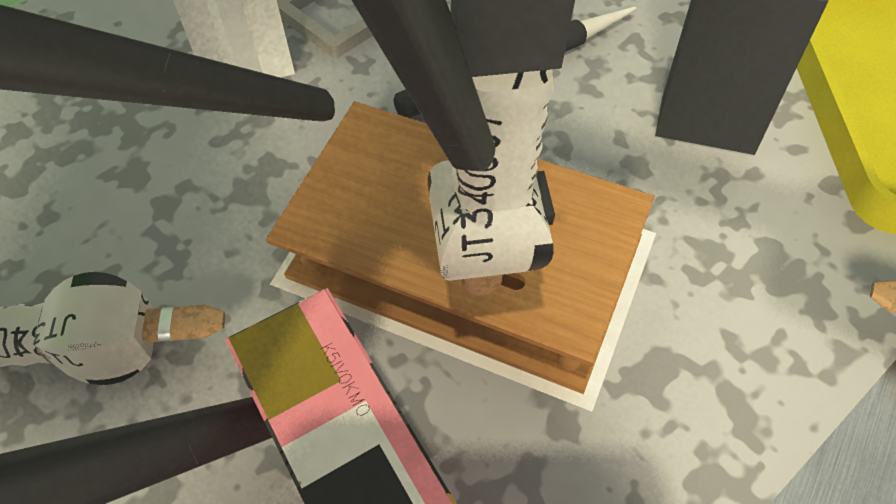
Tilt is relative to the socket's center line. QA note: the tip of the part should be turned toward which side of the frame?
Right
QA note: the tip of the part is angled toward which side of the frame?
Left
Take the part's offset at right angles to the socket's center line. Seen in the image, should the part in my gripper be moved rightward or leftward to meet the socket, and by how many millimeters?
Rightward, 5.4 mm
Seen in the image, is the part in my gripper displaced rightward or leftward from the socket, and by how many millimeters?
Leftward, 5.4 mm
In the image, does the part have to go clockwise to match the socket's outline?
Yes.
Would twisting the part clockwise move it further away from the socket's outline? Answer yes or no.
No
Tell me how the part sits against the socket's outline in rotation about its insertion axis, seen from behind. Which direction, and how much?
Counterclockwise, 31.8 degrees
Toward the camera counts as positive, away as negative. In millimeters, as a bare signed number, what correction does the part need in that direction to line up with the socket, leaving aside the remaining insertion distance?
-5.9
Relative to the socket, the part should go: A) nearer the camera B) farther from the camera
B
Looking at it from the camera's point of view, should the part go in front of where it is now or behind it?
behind
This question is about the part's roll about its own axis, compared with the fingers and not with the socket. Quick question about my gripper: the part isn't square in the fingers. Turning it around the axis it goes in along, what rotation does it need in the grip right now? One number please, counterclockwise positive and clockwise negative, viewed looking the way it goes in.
-27.2°
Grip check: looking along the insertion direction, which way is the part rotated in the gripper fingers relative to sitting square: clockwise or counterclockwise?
Counterclockwise
